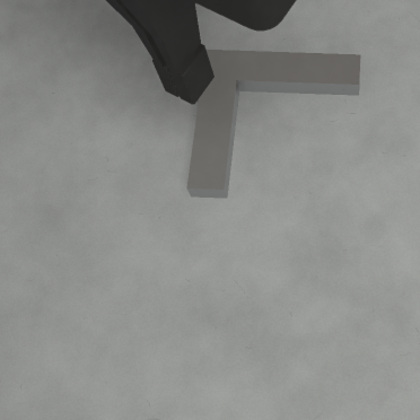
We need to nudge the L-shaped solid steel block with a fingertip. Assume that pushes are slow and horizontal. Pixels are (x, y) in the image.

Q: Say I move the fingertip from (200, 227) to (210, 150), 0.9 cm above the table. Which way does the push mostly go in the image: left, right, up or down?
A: up

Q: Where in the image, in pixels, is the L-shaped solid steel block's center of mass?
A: (253, 99)

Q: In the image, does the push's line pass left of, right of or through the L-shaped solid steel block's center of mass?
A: Left of it

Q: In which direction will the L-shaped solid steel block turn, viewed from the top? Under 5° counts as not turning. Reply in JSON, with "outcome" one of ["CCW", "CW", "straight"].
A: {"outcome": "CW"}
